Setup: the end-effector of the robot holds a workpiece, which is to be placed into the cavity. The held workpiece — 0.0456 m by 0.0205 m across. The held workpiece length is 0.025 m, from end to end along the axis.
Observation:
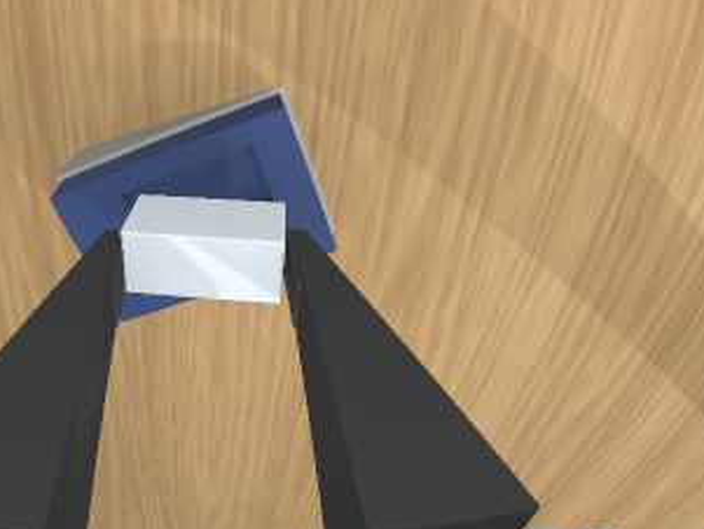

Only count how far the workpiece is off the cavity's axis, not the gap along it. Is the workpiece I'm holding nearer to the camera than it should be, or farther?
It's farther than it should be.
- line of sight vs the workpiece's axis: 29°
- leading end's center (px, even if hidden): [211, 226]
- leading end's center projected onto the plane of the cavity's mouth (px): [212, 213]
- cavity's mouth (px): [197, 197]
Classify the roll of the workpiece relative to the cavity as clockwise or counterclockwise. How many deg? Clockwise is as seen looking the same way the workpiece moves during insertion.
23° clockwise
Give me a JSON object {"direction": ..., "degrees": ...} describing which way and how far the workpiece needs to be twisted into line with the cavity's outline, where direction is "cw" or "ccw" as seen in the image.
{"direction": "ccw", "degrees": 23}
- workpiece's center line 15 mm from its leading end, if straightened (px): [210, 250]
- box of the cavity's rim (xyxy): [120, 143, 274, 246]
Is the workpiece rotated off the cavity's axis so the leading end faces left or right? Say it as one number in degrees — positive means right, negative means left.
+5
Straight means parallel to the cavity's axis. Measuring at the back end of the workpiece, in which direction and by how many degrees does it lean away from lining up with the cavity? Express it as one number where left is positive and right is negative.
+5°
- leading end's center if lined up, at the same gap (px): [196, 210]
